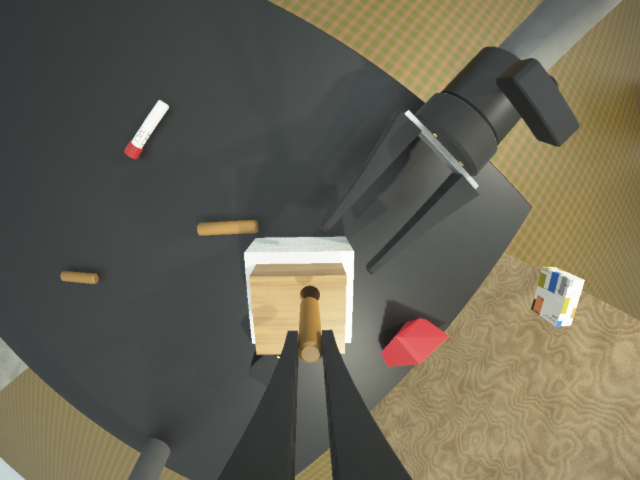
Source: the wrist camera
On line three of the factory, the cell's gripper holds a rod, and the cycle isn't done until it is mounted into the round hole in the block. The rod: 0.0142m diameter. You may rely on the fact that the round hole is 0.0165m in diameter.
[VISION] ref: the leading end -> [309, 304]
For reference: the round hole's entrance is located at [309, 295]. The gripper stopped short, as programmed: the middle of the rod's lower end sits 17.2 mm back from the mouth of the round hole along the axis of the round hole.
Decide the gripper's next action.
It's lined up and straight, so slide it straight in.
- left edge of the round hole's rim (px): [299, 295]
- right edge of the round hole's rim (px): [320, 295]
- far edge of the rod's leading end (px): [309, 310]
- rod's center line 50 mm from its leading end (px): [310, 337]
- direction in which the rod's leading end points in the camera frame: [-0.04, -0.22, 0.98]
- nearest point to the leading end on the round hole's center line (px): [310, 303]
